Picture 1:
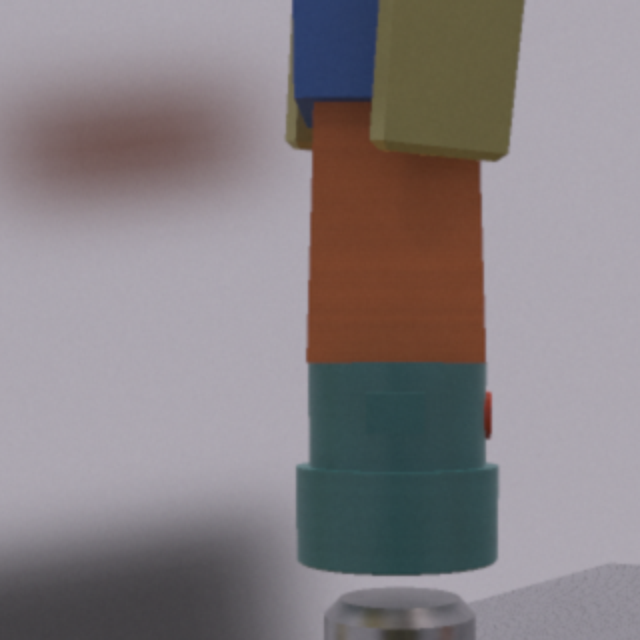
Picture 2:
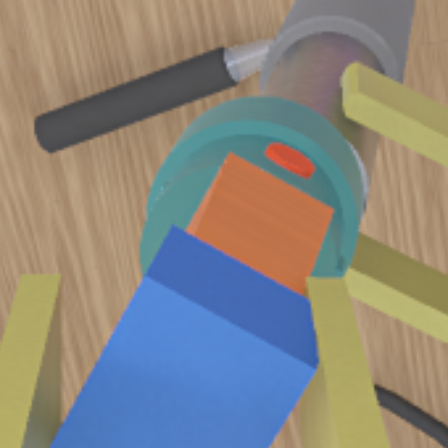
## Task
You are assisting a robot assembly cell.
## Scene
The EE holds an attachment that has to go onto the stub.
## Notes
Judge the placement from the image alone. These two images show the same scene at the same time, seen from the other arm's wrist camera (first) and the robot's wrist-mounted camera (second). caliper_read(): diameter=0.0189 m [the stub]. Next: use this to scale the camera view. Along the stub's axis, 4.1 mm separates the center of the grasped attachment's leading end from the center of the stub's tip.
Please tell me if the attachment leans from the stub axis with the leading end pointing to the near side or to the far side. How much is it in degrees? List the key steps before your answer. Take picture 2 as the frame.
Leading end at (263, 192)
50 mm back along its center line: (199, 352)
If it were straight, that would be at (199, 352)
The difference has a component of 0.0 px to the near side
At about 9.61 px/mm, that's 0.0 / 9.61 = 0.0 mm
Its tail end leans asin(0.0 / 50) = 0° that way
=> 0°
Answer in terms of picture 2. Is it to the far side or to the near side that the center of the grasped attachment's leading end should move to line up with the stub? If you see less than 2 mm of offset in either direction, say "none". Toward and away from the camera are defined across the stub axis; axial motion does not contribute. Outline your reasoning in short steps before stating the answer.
Picture 2: leading end at (263, 192), stub at (293, 194)
Picture 1: leading end at (397, 560), stub at (400, 597)
Let g be the gap along the axis, d the offset away from picture 2's camera, and s the offset to the right in picture 2
s ≈ -3.6 mm
In picture 2 it looks 1.1 mm out along the axis: 0.32 g + 0.95 d + 0.03 s = 1.1
In picture 1 it looks 4.7 mm out along the axis: 0.98 g - 0.03 d - 0.18 s = 4.7
Solving: g = 4.1 mm, d = -0.1 mm
=> none
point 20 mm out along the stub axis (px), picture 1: (400, 434)
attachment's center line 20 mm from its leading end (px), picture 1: (397, 399)
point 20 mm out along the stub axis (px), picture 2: (275, 246)
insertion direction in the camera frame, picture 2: [0.14, -0.28, 0.95]
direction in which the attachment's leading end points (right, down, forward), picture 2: [0.14, -0.28, 0.95]
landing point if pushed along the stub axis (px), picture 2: (267, 183)
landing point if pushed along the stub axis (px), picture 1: (397, 592)
